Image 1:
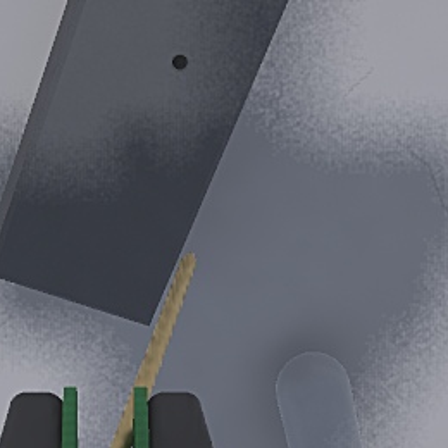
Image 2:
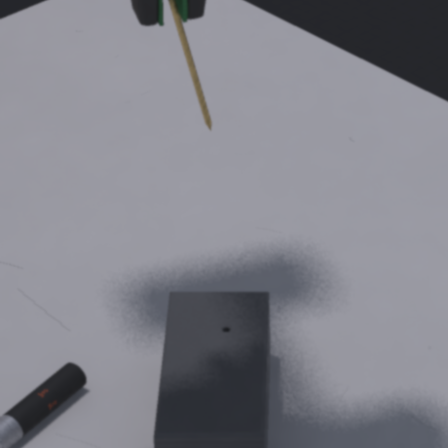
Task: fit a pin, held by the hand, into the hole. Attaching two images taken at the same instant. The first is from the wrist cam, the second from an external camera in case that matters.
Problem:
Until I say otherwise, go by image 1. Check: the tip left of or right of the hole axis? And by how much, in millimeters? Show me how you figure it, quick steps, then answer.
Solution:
Tip at [192, 252], hole at [180, 62]
Gap along the axis ≈ 84.0 mm
Pushed straight in, it lands at [168, 58]
Its miss has a component of 11.3 px left
Scale that way ≈ 5.33 px/mm
Offset = 11.3 / 5.33 = 2.1 mm
Answer: Left, 2.1 mm
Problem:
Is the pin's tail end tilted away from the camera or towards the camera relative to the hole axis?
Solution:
Towards
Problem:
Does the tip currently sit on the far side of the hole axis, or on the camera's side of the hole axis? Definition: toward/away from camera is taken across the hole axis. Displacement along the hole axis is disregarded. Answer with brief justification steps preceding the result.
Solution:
Image 1: tip at [192, 252], hole at [180, 62]
Image 2: tip at [210, 130], hole at [226, 329]
Let g be the gap along the axis, d the offset away from image 1's camera, and s the offset to the right in image 1
s ≈ -2.1 mm
In image 1 it looks 24.7 mm out along the axis: 0.31 g + 0.95 d + 0.01 s = 24.7
In image 2 it looks 65.0 mm out along the axis: 0.77 g - 0.57 d + 0.27 s = 65.0
Solving: g = 84.1 mm, d = -1.4 mm
Answer: Camera's side
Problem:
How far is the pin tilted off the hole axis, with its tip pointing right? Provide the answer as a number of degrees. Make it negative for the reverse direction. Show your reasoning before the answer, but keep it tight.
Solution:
Tip at [192, 252]
30 mm back along its center line: [152, 360]
If it were straight, that would be at [205, 364]
The difference has a component of 52.3 px left
At about 8.51 px/mm, that's 52.3 / 8.51 = 6.1 mm
Its tail end leans asin(6.1 / 30) = 12° that way, so its tip points right
Answer: 12
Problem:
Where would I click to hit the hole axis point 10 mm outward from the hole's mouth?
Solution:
[182, 80]
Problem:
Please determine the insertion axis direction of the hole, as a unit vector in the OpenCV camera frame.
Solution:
[0.00, -0.57, 0.82]
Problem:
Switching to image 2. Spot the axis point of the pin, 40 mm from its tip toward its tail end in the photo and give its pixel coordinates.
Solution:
[180, 28]
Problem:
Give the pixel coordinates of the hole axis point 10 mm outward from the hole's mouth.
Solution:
[225, 307]
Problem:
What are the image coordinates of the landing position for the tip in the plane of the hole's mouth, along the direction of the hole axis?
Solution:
[219, 329]
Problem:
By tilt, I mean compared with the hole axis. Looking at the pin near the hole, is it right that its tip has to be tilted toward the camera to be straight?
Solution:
Yes
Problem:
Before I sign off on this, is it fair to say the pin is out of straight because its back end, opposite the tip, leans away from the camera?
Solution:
No
